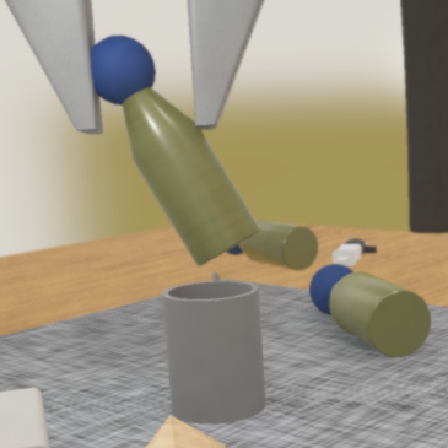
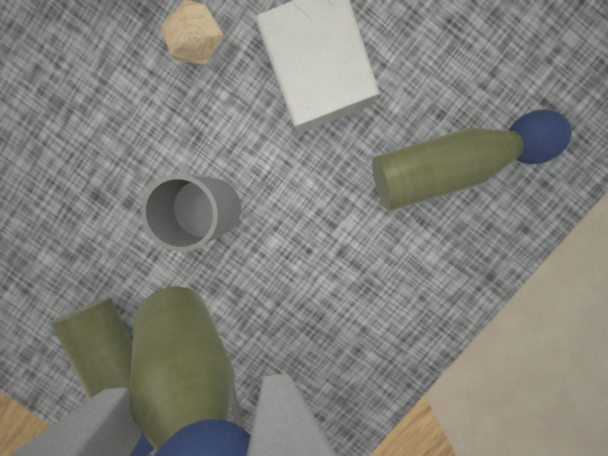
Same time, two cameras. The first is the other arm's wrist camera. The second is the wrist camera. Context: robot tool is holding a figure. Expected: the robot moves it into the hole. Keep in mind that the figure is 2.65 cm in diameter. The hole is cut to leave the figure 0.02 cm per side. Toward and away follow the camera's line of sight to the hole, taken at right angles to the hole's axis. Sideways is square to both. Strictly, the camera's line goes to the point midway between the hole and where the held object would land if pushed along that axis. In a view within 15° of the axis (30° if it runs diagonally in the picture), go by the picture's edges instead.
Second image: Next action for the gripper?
Tilt the figure's back end 18° toward the top of the picture and 23° to the far side, pivoting on its leading end. Move the figure 34.4 mm toward the top of the picture and 21.3 mm to the near side. Then push it straight in.
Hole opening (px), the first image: [210, 290]
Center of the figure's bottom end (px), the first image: [229, 248]
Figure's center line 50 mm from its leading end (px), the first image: [155, 126]
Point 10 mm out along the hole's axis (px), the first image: [208, 259]
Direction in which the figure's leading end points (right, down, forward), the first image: [0.51, 0.85, 0.13]
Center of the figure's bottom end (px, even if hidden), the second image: [172, 318]
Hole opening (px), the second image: [179, 213]
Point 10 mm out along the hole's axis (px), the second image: [167, 215]
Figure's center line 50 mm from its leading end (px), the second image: [189, 408]
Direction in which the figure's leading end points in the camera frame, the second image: [-0.45, -0.20, 0.87]
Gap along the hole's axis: 6.7 mm
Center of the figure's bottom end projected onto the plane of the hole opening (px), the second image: [179, 311]
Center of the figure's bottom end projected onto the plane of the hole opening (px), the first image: [231, 267]
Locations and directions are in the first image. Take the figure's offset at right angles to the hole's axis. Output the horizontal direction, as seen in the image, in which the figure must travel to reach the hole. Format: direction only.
left
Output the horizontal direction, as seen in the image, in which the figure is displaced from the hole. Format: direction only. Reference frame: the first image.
right
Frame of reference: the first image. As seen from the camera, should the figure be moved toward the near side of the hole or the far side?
near
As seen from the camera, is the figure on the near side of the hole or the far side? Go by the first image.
far
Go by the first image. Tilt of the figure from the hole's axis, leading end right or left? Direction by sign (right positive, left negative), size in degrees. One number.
28
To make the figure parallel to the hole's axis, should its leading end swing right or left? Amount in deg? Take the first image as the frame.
Left, 28°
